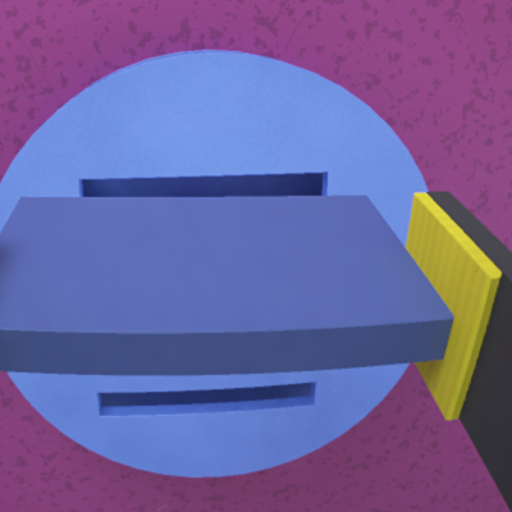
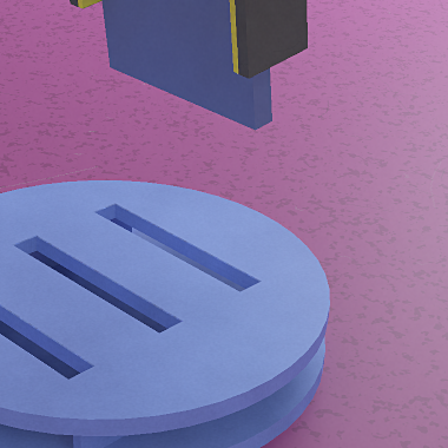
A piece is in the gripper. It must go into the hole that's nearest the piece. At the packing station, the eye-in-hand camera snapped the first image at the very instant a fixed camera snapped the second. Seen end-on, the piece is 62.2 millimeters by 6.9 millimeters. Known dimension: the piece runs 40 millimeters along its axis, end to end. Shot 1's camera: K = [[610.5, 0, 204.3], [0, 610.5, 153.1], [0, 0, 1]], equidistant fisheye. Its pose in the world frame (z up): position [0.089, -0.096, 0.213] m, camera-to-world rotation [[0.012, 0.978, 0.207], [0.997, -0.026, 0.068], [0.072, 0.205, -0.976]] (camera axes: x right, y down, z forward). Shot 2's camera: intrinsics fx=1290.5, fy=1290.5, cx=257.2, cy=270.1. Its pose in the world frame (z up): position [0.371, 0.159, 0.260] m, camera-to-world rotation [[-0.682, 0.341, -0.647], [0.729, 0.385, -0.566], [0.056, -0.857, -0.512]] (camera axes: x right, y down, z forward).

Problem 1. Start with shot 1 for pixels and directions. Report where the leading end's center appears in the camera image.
(195, 214)

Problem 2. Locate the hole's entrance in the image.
(205, 192)

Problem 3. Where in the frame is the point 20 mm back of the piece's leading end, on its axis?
(199, 270)

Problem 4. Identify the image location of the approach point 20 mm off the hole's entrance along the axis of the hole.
(212, 216)

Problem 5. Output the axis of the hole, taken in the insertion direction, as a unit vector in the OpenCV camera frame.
[-0.07, -0.21, 0.98]

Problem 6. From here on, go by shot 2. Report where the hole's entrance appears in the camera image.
(174, 245)

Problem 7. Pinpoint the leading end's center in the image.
(187, 93)

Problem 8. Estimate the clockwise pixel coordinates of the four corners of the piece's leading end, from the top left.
(110, 68), (126, 60), (272, 121), (255, 130)

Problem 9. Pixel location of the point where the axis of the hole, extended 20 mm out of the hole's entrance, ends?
(175, 186)

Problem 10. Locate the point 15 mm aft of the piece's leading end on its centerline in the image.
(183, 46)

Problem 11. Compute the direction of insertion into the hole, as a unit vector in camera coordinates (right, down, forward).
[-0.06, 0.86, 0.51]

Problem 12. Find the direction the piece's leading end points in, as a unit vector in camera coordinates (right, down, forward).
[0.05, 0.82, 0.57]

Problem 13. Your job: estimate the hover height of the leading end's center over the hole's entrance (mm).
45.7 mm

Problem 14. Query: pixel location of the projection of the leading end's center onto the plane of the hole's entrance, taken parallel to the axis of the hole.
(183, 229)

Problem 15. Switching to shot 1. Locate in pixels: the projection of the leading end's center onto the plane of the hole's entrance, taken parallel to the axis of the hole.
(184, 159)

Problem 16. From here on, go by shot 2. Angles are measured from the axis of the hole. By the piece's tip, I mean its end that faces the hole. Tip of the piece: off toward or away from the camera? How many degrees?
Away, 3.9°

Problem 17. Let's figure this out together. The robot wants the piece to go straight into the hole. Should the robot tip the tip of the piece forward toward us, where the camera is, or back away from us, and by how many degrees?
Forward toward us, 3.9 degrees.

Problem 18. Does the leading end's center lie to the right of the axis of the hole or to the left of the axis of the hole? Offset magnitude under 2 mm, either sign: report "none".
Right

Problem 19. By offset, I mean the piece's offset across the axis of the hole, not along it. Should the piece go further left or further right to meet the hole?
left

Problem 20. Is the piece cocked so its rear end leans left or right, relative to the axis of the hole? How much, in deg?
Left, 6.0°

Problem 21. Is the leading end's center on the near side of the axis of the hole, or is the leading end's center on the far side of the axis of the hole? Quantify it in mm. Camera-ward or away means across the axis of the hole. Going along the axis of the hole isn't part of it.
Far side, 9.9 mm

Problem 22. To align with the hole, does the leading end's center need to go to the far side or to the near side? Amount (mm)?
Near side, 9.9 mm

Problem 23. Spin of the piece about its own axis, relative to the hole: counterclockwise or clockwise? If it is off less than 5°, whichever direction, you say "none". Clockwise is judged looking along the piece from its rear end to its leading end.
none

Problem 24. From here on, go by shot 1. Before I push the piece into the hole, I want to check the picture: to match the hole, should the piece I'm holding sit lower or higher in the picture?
lower

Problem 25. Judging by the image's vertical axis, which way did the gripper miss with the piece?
Up

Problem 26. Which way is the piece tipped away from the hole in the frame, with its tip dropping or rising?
rising

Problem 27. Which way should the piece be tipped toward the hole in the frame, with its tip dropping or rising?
dropping
